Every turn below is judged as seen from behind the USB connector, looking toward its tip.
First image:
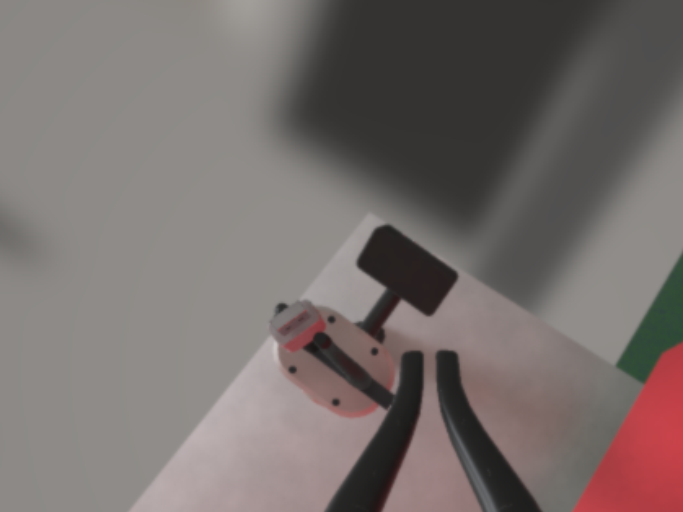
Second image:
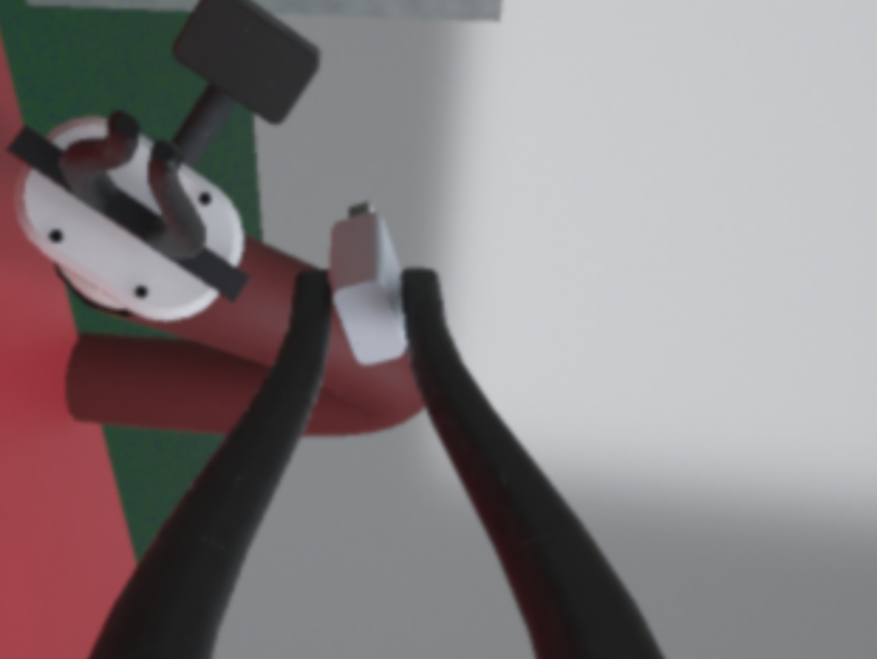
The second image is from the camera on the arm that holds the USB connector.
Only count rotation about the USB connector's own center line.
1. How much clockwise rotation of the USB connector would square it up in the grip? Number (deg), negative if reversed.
16
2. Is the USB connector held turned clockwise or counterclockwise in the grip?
counterclockwise
